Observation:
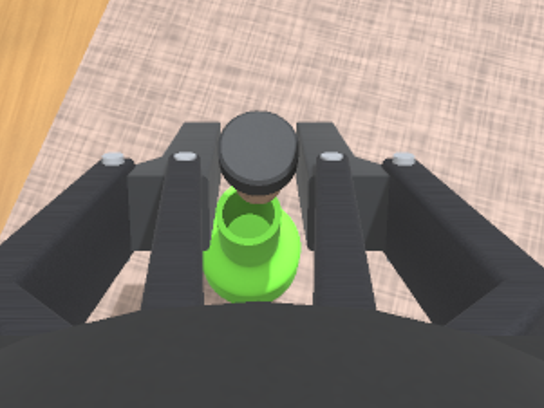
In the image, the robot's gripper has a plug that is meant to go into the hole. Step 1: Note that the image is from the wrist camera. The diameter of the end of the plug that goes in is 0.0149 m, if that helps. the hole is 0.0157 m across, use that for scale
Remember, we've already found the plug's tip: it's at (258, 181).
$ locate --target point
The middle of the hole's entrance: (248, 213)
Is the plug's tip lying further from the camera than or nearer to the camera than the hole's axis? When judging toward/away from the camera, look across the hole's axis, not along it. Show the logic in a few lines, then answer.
Tip at (258, 181), hole at (248, 213)
Gap along the axis ≈ 12.5 mm
Pushed straight in, it lands at (258, 196)
Its miss has a component of 16.2 px further from the camera
Scale that way ≈ 3.16 px/mm
Offset = 16.2 / 3.16 = 5.1 mm
=> further
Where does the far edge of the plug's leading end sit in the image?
(257, 159)
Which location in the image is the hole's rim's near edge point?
(248, 238)
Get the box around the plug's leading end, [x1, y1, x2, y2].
[234, 160, 282, 204]
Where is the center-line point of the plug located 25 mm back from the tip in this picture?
(258, 146)
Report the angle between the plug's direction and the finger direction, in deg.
40 degrees
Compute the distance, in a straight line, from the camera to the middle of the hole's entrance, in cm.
20.8 cm
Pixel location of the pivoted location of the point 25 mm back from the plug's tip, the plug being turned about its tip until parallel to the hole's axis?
(258, 146)
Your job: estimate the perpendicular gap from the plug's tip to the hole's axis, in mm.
6.0 mm
